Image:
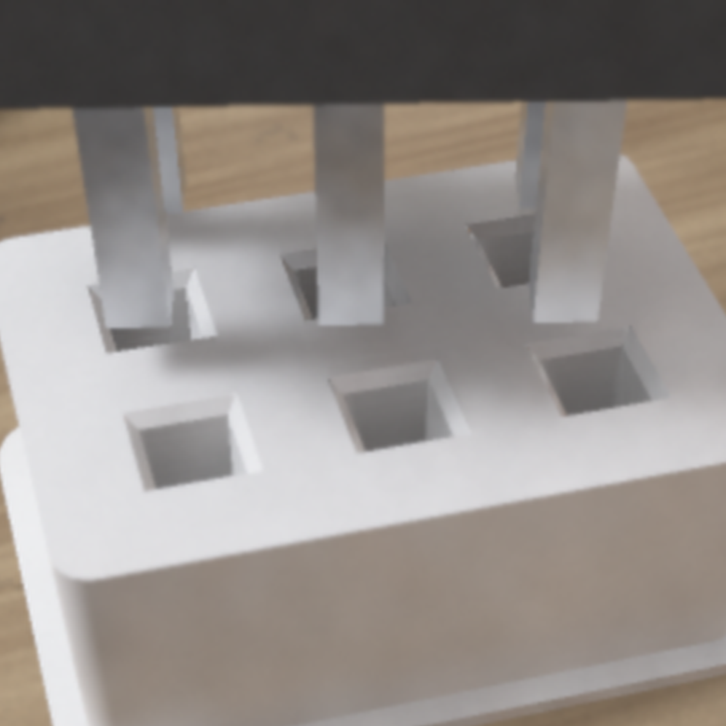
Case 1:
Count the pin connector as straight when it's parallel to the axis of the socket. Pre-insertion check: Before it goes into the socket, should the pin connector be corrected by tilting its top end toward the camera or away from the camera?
Its top end should be tilted 4° toward the camera.
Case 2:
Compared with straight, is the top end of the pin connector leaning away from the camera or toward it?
Away
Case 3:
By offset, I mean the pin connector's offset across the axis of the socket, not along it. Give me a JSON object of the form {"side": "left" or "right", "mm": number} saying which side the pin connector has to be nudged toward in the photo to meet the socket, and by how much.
{"side": "right", "mm": 1.2}
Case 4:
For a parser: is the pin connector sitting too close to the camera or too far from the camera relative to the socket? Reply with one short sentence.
It is too far from the camera.
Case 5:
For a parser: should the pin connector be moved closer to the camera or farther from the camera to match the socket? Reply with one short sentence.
It should be moved closer to the camera.
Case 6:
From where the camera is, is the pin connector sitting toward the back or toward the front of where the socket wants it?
back
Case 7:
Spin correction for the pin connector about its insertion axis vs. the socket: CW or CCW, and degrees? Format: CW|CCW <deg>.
CCW 15
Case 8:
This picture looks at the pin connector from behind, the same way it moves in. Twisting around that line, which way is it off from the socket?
Clockwise.
